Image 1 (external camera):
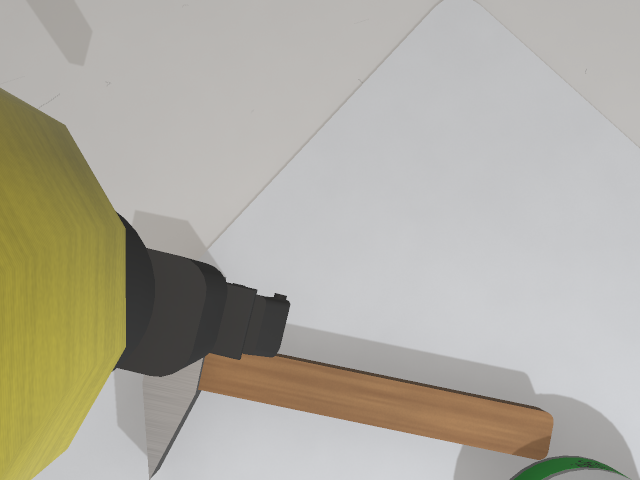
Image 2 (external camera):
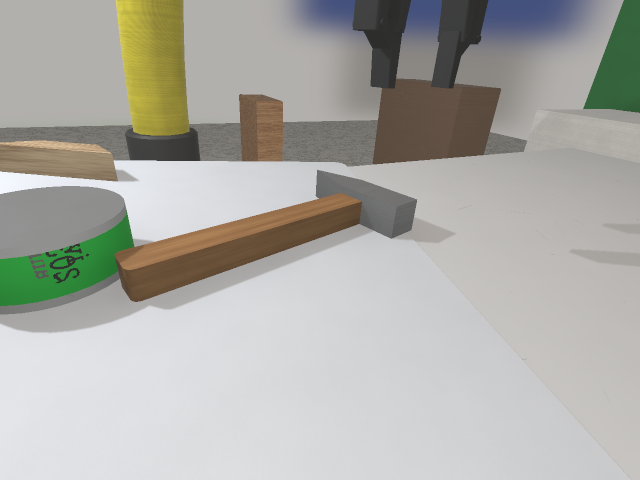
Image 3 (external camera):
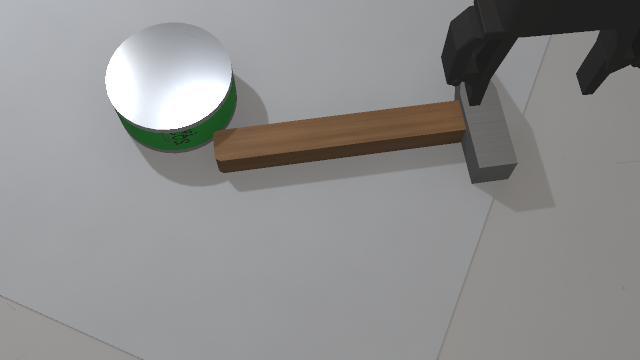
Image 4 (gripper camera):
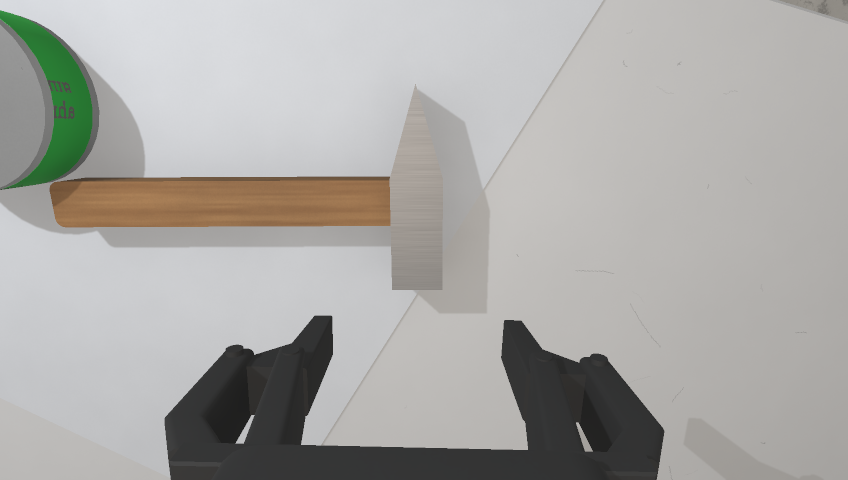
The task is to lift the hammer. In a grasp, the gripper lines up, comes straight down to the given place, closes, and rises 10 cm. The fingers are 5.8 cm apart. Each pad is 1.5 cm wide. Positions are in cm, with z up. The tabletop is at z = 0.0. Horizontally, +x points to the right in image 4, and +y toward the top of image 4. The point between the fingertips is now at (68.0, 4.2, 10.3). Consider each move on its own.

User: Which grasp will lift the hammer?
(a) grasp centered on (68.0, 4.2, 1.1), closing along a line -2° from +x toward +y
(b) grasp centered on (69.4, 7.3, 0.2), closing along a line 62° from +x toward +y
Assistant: (a)

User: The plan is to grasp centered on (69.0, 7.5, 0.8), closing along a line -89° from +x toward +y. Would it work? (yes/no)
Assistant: no

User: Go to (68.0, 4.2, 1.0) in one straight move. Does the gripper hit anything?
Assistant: No.

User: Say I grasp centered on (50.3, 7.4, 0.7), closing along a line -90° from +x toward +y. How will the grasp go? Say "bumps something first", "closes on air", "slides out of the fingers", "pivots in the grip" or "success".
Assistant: bumps something first

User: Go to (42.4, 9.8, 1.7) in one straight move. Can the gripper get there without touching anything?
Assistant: No.

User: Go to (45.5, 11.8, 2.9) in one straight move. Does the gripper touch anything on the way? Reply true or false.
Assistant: true
